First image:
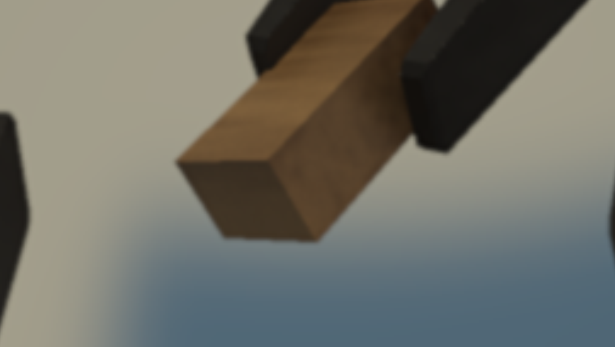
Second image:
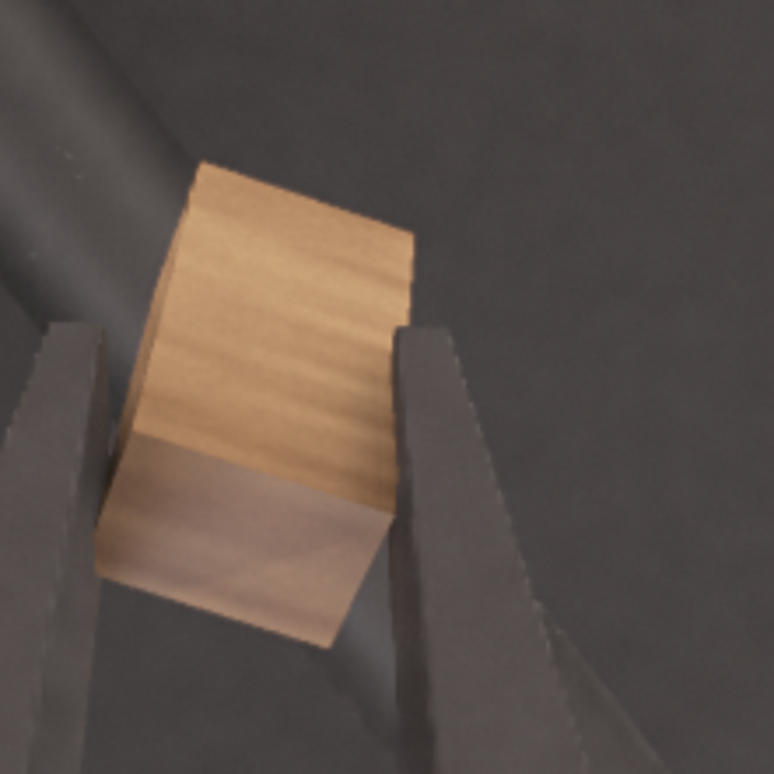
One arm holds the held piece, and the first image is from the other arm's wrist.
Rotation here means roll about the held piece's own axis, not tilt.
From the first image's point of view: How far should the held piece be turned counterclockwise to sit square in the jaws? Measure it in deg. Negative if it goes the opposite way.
-18.0
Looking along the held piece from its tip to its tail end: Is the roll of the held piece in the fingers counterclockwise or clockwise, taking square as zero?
Counterclockwise
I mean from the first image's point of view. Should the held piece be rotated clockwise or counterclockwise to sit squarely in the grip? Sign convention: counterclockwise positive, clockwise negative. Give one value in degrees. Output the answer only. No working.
-18.0
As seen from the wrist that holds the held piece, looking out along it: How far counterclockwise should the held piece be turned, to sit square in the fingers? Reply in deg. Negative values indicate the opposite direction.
+18.0
